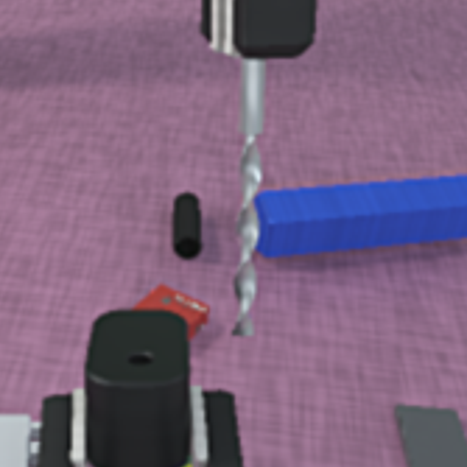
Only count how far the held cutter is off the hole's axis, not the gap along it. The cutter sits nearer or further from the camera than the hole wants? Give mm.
Further, 5.5 mm.
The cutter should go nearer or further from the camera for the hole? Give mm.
Nearer, 5.5 mm.
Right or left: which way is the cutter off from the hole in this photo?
It's off to the right.
